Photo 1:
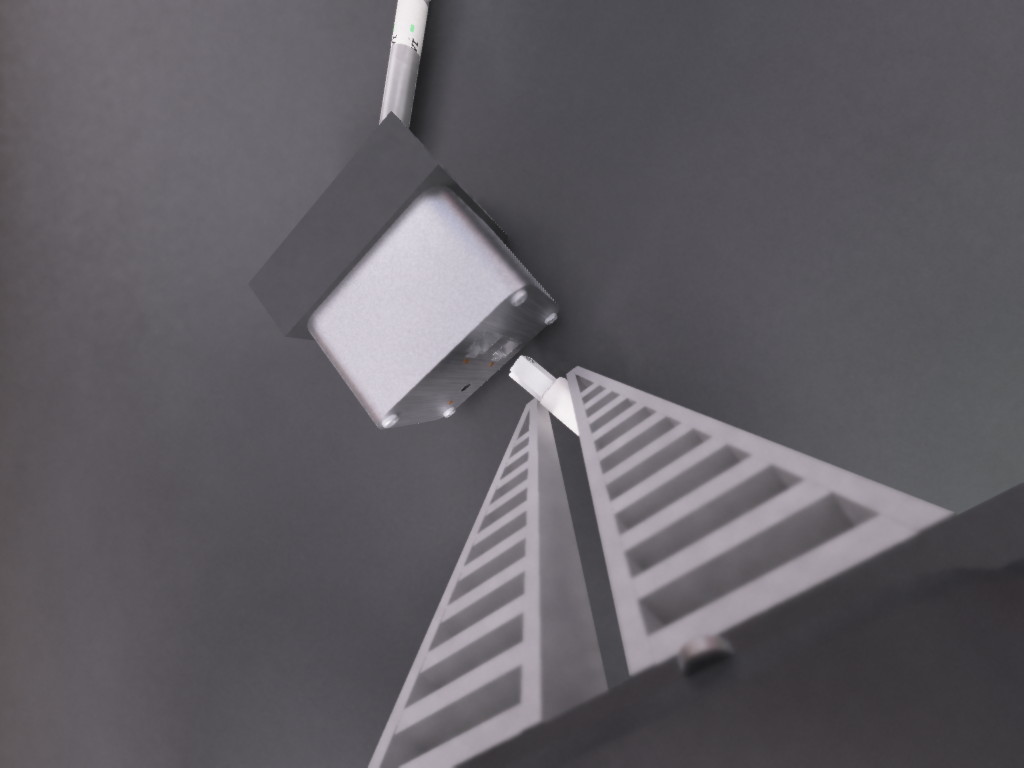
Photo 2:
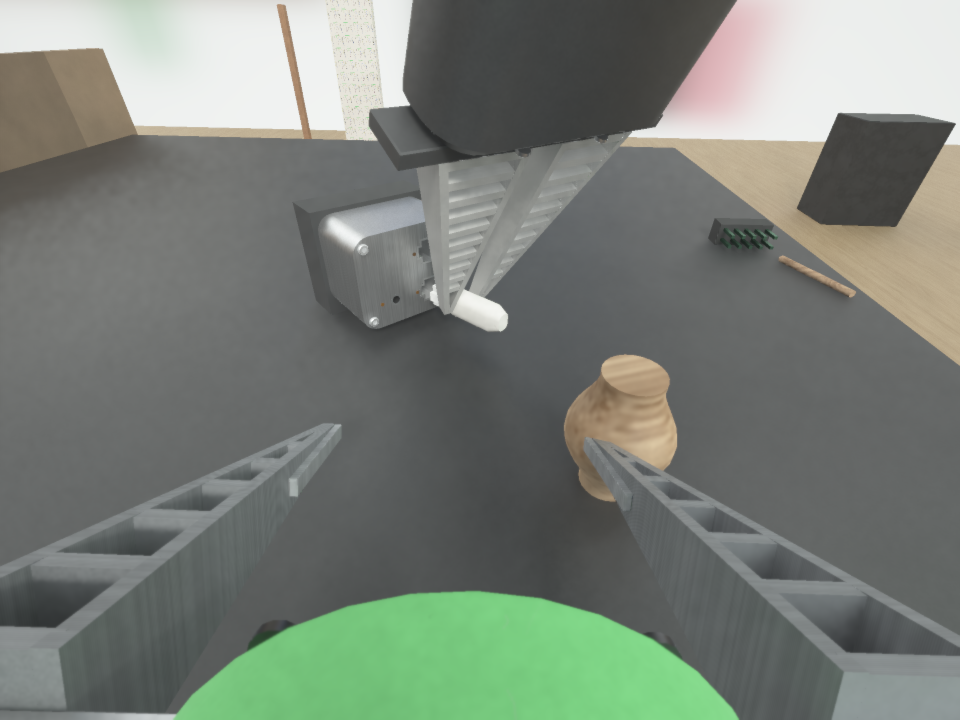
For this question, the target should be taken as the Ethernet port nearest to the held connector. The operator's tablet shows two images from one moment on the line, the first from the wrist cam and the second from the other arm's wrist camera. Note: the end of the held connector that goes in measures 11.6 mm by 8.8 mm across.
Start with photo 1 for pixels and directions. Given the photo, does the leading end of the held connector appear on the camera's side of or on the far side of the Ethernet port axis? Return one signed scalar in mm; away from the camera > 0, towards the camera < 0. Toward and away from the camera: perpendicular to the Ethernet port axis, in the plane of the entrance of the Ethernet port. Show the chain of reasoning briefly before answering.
Photo 1: tip at x=519, y=363, Ethernet port at x=507, y=348
Photo 2: tip at x=437, y=292, Ethernet port at x=430, y=287
Let g be the gap along the axis, d the offset away from photo 1's camera, and s the offset to the right in photo 1
s ≈ 0.0 mm
In photo 1 it looks 6.8 mm out along the axis: 0.96 g + 0.27 d = 6.8
In photo 2 it looks 0.0 mm across the axis (down is positive): 0.84 d - 0.55 s = 0.0
Solving: g = 7.1 mm, d = 0.0 mm
So: 0.0

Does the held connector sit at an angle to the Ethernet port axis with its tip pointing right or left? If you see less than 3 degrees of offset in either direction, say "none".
left
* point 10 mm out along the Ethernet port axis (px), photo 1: x=524, y=369
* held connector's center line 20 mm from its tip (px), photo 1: x=562, y=398
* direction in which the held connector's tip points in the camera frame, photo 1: [-0.74, -0.63, 0.22]
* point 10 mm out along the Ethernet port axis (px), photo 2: x=440, y=294
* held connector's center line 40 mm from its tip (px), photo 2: x=492, y=317
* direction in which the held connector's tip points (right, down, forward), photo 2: [-0.76, -0.40, 0.51]
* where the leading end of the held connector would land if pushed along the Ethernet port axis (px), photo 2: x=429, y=287
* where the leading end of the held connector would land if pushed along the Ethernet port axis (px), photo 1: x=507, y=348

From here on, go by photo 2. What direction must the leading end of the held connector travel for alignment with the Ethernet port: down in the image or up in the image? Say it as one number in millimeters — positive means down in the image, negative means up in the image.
0.0
